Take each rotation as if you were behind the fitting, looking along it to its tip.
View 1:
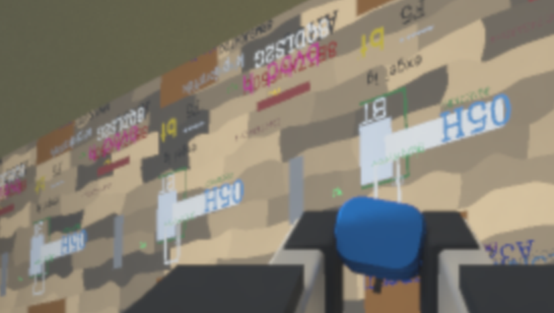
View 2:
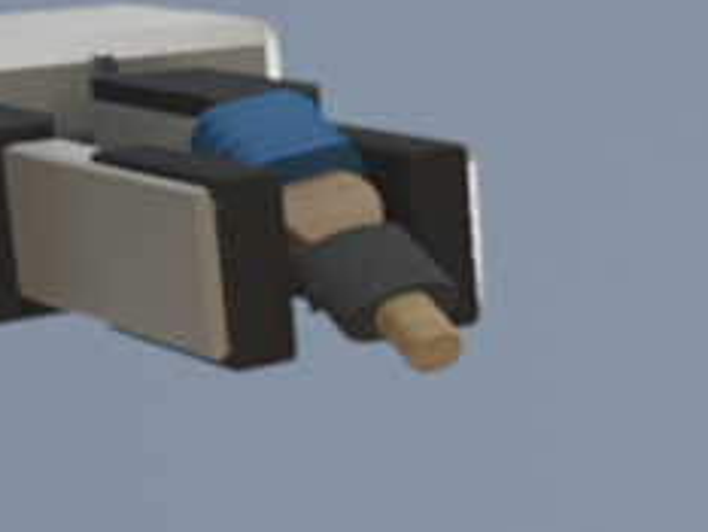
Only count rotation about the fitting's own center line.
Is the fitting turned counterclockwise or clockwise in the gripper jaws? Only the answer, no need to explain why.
clockwise
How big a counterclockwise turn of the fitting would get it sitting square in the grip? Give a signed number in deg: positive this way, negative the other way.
+11
